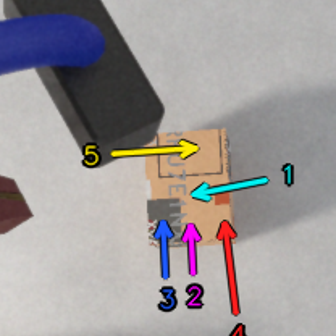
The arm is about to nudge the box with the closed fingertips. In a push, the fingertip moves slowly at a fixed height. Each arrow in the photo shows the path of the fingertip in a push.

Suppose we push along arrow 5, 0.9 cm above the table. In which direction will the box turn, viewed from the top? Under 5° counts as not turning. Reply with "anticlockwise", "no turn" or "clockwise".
clockwise
